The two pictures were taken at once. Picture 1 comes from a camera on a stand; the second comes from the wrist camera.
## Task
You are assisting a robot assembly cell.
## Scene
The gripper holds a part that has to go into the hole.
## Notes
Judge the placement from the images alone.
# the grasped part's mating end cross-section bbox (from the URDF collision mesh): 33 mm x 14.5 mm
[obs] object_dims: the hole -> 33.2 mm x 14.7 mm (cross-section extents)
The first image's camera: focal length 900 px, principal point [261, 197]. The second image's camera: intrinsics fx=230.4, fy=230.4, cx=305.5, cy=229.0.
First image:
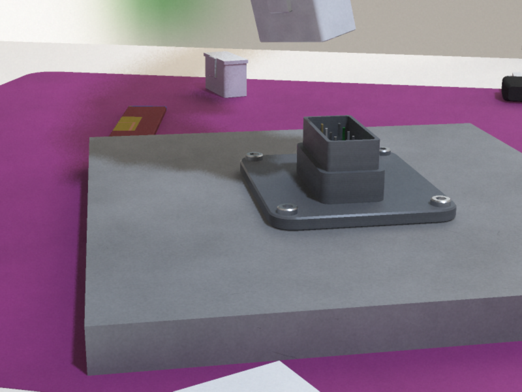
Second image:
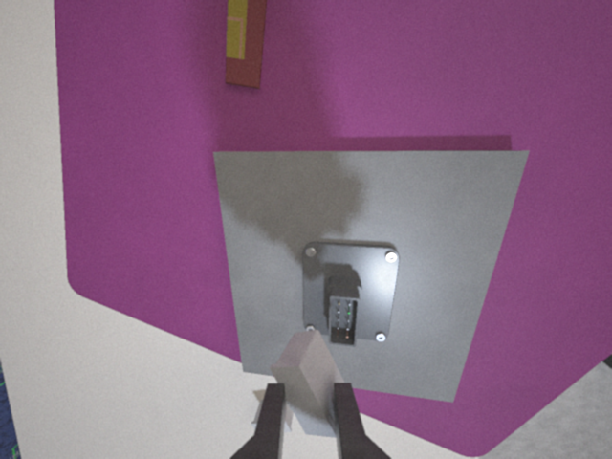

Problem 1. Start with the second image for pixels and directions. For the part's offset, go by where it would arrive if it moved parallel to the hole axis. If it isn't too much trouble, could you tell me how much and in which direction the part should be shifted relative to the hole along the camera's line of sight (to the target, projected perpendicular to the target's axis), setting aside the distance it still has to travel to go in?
2.4 mm away from the camera
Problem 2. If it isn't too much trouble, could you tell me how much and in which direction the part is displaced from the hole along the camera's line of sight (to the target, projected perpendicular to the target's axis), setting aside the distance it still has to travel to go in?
2.4 mm toward the camera
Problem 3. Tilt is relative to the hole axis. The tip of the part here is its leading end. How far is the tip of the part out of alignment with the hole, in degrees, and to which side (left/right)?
13 degrees, right
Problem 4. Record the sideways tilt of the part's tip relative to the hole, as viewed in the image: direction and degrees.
Right, 13°
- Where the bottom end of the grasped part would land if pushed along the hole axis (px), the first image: [304, 127]
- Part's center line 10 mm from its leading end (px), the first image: [300, 5]
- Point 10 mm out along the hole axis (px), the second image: [343, 335]
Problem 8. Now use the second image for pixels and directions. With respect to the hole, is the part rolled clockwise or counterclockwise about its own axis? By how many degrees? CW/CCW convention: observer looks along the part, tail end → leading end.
Counterclockwise, 27°
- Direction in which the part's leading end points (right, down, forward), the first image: [0.22, 0.92, 0.32]
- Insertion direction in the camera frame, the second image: [0.15, -0.33, 0.93]
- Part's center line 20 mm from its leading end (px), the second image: [304, 398]
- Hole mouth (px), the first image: [339, 127]
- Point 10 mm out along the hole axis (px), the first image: [340, 97]
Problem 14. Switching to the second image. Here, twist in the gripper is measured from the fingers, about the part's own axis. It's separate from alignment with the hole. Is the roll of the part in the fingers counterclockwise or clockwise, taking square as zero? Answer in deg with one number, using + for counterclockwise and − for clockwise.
+27
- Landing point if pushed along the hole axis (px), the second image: [324, 317]
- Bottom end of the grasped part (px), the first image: [306, 36]
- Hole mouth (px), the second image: [343, 322]
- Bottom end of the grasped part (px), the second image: [320, 359]
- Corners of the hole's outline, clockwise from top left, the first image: [306, 117], [348, 115], [376, 139], [330, 140]
